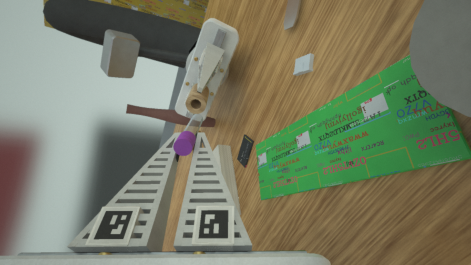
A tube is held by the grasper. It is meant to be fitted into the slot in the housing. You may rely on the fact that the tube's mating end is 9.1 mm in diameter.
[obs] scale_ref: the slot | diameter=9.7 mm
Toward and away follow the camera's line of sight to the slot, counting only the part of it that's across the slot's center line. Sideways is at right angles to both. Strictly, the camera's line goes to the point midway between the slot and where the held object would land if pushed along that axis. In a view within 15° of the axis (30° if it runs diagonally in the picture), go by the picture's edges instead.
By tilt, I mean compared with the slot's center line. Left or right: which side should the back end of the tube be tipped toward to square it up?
Right
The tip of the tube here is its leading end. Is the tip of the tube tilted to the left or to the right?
The tip is tilted to the right.
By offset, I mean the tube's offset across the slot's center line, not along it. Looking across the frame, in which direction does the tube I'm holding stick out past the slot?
To the right.
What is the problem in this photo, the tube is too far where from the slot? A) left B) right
B
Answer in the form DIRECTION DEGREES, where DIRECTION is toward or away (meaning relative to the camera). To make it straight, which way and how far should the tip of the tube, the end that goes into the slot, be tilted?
toward 9
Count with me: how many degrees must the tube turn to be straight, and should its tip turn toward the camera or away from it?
9 degrees, toward the camera.
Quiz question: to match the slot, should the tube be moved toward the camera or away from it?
Away from it
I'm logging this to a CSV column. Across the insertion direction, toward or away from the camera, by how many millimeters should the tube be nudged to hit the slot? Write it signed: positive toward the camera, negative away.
-2.2
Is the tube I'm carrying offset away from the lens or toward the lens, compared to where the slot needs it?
It's offset toward the lens.
